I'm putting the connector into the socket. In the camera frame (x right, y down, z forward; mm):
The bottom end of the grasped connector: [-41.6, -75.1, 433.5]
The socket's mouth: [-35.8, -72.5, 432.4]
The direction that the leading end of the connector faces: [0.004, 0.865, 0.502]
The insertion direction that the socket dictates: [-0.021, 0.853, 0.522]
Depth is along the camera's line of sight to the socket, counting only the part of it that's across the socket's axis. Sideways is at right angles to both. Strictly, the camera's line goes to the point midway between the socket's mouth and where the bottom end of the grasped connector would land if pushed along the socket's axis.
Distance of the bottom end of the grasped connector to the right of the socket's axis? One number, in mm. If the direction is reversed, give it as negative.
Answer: -6
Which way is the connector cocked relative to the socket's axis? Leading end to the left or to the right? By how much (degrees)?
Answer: Right, 1.3°
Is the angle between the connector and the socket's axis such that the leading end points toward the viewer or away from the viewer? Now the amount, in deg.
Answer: Toward, 1.5°
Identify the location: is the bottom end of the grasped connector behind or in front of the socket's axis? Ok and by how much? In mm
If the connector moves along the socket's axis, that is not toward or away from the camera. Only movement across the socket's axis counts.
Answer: Behind, 3 mm
